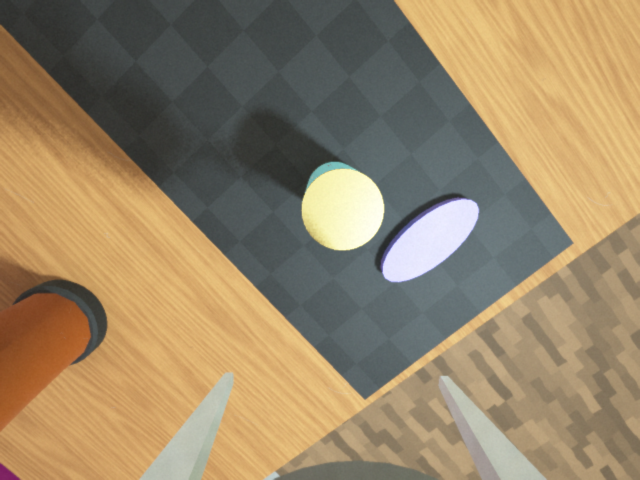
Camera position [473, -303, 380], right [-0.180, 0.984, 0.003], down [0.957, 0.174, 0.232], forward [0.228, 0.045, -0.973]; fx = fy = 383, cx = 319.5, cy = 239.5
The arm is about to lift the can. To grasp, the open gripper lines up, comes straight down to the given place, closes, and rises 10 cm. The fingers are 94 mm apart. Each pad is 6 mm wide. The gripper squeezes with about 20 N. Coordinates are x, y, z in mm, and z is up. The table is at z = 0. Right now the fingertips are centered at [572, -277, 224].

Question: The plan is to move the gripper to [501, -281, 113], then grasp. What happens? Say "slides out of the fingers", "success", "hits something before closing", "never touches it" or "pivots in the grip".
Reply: success

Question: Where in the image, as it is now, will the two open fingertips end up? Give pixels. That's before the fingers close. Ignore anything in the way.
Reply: [275, 194] and [410, 196]

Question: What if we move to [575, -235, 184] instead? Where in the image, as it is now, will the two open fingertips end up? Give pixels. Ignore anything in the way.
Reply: [321, 351] and [487, 354]

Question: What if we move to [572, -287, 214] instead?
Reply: [217, 361] and [412, 364]
